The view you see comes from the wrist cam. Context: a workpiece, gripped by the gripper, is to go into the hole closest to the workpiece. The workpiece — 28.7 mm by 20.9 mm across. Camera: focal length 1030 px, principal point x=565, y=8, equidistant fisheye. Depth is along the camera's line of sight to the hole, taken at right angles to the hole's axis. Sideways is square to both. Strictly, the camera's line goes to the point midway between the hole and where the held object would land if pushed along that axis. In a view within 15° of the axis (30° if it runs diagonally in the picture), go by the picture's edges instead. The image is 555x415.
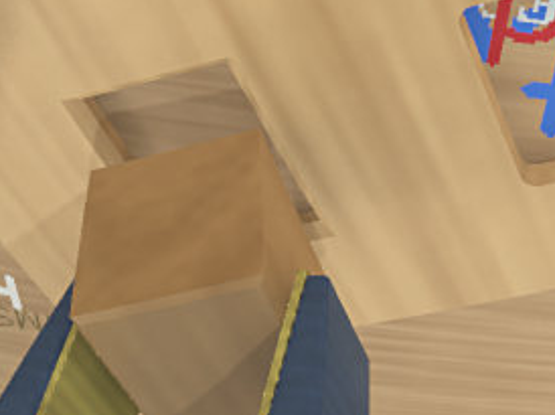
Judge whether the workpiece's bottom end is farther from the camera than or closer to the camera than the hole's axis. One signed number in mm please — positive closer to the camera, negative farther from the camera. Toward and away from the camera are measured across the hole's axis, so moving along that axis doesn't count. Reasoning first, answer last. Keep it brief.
Leading end at x=217, y=231, hole at x=201, y=172
Gap along the axis ≈ 12.1 mm
Pushed straight in, it lands at x=233, y=161
Its miss has a component of 18.8 px closer to the camera
Scale that way ≈ 5.2 px/mm
Offset = 18.8 / 5.2 = 3.6 mm
So: 3.6
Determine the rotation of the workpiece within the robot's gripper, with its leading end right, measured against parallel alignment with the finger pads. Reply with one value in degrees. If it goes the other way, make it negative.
-17
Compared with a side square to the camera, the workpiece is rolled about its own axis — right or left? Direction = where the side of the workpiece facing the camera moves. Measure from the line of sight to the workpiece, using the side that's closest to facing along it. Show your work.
Across its leading end, its midline runs from x=144, y=248 to x=292, y=212
Square to the camera, that would run from x=138, y=227 to x=296, y=233
So it's rolled about 21° left
So: left
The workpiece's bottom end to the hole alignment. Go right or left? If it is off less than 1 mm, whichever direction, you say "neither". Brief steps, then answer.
Leading end at x=217, y=231, hole at x=201, y=172
Gap along the axis ≈ 12.1 mm
Pushed straight in, it lands at x=233, y=161
Its miss has a component of 28.5 px right
Scale that way ≈ 7.57 px/mm
Offset = 28.5 / 7.57 = 3.8 mm
So: left
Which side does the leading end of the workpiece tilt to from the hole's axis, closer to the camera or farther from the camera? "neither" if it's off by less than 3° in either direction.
farther
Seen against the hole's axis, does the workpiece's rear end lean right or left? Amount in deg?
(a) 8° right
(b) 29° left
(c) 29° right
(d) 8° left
a
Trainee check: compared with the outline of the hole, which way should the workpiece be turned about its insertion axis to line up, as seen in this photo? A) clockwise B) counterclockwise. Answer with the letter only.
B
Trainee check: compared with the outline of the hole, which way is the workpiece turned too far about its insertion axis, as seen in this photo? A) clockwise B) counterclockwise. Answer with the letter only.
A
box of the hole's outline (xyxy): [78, 71, 319, 255]
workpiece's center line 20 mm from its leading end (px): x=217, y=360
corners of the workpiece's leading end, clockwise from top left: x=99, y=169, x=255, y=130, x=324, y=283, x=185, y=315
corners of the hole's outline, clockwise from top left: x=78, y=108, x=224, y=71, x=319, y=230, x=183, y=255
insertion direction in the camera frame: [-0.07, -0.59, 0.81]
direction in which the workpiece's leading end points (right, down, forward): [-0.24, -0.54, 0.80]
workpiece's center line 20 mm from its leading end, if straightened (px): x=188, y=366
